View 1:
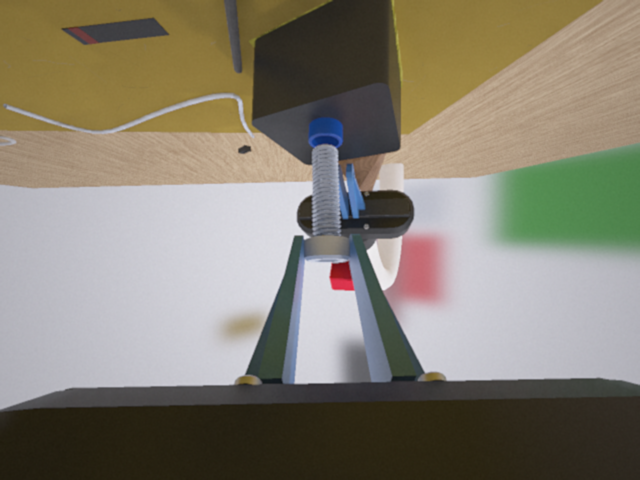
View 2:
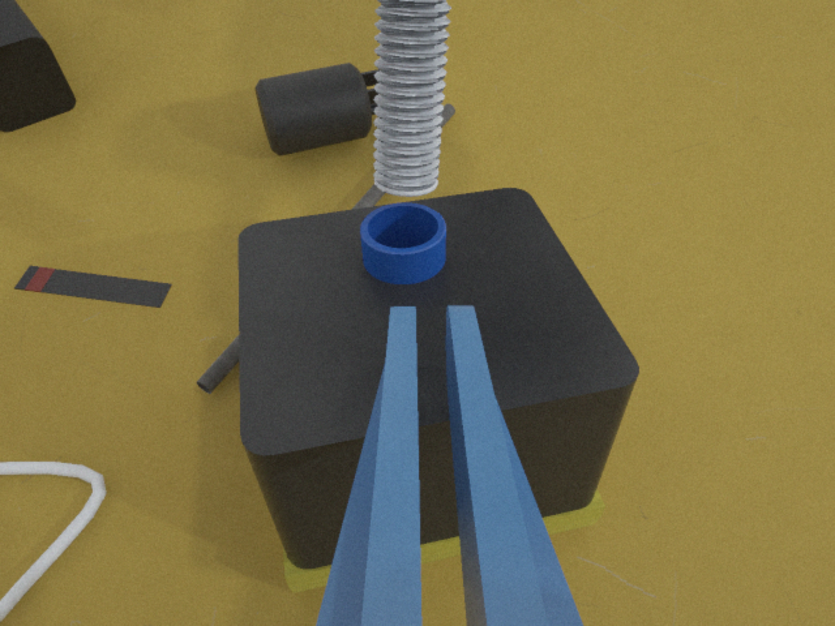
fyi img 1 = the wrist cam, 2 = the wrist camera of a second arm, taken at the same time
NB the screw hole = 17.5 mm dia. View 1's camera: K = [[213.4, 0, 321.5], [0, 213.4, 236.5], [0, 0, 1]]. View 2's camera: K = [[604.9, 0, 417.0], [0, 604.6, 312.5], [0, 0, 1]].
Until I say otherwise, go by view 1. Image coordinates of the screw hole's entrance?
(325, 142)

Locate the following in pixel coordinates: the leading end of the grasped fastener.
(324, 152)

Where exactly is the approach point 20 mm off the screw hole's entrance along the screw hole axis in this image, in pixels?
(324, 173)

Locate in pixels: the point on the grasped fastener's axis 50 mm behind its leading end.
(326, 232)

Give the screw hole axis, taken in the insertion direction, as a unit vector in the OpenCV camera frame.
[0.02, -1.00, 0.05]

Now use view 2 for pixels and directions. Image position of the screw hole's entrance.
(402, 226)

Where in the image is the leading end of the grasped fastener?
(405, 183)

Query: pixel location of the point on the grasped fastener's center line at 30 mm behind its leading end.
(411, 52)

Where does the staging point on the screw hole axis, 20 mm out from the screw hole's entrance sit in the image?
(399, 153)

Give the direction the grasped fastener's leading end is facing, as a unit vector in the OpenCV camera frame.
[-0.05, 0.81, 0.58]

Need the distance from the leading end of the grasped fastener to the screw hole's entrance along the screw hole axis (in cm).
0.87 cm

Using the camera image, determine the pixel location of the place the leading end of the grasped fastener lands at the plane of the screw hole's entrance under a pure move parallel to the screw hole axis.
(406, 213)

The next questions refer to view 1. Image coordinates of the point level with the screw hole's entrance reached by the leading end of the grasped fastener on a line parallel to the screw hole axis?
(325, 138)

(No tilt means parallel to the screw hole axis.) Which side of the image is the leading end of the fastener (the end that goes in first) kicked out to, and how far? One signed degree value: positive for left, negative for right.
2°

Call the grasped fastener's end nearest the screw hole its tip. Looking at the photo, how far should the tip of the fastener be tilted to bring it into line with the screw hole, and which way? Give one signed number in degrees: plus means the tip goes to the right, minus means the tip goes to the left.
2°

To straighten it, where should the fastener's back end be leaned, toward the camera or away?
It should be leaned away from the camera.

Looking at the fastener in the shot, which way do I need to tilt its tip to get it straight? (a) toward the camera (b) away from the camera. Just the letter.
a

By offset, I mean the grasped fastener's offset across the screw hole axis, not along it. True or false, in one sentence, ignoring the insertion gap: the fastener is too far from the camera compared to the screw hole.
False, it is not too far from the camera.

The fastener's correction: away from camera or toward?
Away from the camera.

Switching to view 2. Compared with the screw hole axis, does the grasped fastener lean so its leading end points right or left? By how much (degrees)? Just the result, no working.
left, 4 deg

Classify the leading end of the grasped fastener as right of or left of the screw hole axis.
right

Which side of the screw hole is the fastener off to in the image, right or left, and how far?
Right, 1.1 mm
